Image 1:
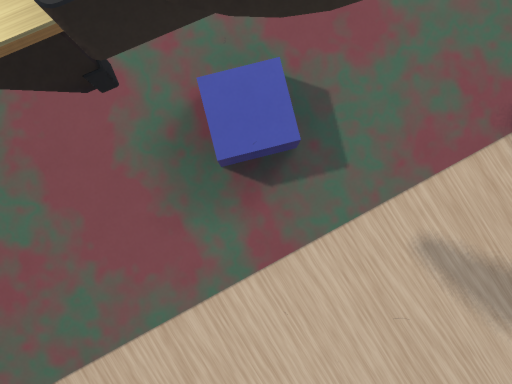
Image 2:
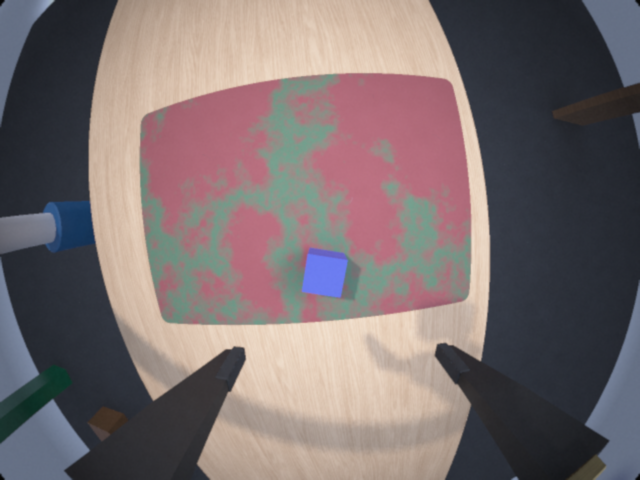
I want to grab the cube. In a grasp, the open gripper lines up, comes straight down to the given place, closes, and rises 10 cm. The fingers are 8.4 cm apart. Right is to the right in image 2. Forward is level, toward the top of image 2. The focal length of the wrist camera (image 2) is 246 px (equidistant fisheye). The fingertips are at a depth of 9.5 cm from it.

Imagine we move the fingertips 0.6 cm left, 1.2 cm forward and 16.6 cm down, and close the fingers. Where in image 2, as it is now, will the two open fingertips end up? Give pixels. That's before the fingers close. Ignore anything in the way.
(284, 254) and (363, 254)

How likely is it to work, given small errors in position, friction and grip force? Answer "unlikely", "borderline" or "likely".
likely

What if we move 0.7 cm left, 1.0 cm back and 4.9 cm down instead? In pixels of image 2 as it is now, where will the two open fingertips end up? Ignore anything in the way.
(257, 324) and (390, 324)

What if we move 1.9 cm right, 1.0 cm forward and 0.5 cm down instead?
(288, 331) and (467, 322)

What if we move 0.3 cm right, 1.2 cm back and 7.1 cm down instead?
(278, 312) and (395, 311)

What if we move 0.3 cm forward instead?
(245, 348) and (436, 344)
